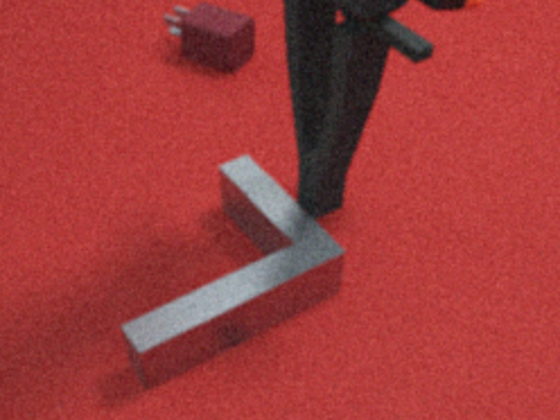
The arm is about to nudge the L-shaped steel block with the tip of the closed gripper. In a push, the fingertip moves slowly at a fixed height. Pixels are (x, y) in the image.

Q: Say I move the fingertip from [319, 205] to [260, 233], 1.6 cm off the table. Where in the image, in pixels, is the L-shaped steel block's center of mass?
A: [250, 271]

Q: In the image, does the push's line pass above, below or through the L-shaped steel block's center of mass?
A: Above it

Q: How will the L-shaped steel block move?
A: It slides, and turns counterclockwise by about 10° (seen from above).
